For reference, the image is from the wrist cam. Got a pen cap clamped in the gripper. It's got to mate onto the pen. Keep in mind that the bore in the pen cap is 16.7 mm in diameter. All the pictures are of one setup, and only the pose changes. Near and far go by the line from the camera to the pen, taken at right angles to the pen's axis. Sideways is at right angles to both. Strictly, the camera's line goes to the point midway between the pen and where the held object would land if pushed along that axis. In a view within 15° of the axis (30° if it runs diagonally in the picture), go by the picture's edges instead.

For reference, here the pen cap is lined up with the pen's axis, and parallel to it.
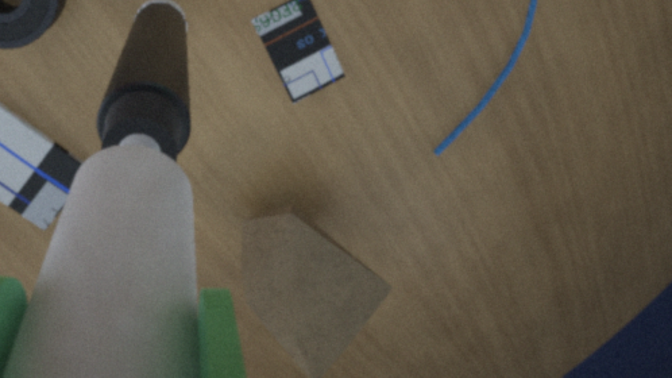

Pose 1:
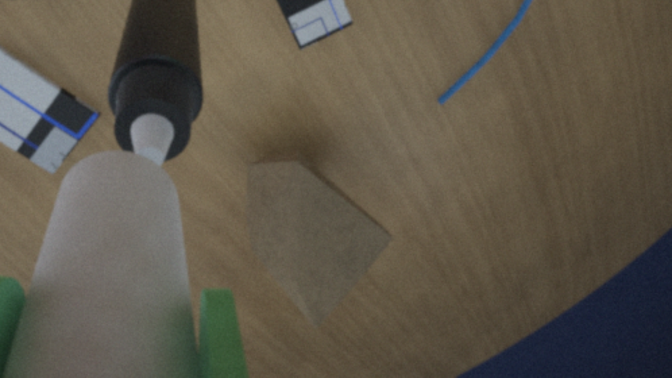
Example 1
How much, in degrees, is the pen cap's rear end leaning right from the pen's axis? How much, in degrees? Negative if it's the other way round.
+2.0
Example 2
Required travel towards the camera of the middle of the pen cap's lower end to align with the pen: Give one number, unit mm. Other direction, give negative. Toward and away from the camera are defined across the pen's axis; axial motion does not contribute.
+2.8
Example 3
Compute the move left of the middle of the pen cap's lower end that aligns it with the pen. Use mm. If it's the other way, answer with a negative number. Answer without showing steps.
-4.3
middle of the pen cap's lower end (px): (118, 203)
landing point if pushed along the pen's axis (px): (123, 167)

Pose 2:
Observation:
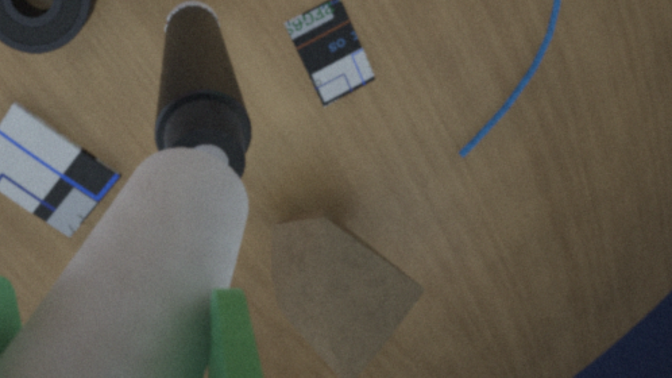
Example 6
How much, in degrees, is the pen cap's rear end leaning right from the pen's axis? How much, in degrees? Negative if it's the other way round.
-13.9
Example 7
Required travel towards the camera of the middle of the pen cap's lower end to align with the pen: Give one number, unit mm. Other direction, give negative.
-0.7
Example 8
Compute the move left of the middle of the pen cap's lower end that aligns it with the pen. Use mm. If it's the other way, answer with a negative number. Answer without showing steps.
-3.5
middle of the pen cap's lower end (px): (187, 201)
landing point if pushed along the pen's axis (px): (187, 184)

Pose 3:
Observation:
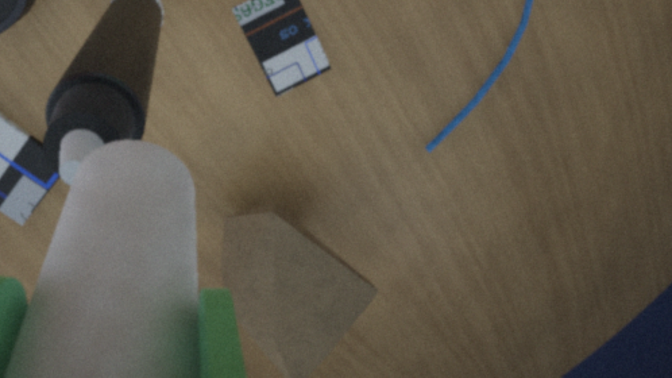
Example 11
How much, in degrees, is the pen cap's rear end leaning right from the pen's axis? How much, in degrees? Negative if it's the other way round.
0.0
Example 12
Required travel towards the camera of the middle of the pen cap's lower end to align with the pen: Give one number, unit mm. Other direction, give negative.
+0.2
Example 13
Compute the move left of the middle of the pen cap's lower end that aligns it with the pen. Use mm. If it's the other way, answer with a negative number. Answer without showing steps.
+9.9
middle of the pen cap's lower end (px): (133, 192)
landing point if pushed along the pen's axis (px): (134, 191)

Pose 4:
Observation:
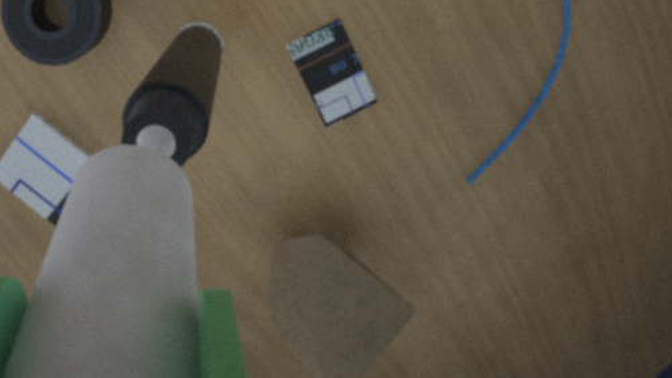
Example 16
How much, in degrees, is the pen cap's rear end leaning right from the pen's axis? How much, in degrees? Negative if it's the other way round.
+7.8
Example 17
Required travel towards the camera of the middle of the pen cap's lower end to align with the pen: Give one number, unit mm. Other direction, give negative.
0.0
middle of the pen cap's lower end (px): (132, 197)
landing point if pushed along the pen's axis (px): (149, 158)

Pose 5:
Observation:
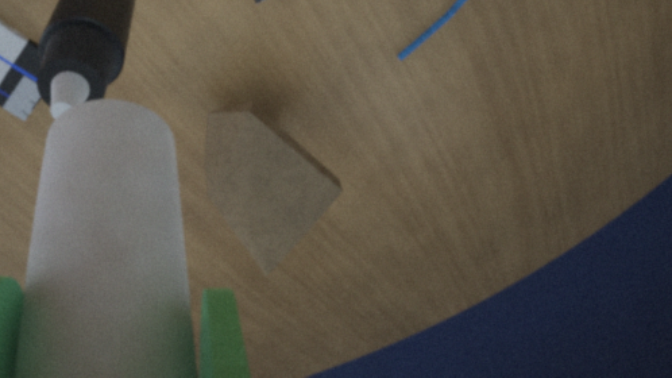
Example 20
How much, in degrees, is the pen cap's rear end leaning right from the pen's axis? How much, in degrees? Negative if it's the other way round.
+5.5
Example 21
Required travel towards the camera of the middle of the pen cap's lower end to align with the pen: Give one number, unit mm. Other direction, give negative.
-12.0
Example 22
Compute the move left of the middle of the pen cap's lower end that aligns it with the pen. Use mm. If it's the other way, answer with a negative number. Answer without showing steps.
+9.2
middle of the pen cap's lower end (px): (110, 146)
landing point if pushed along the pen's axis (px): (123, 75)
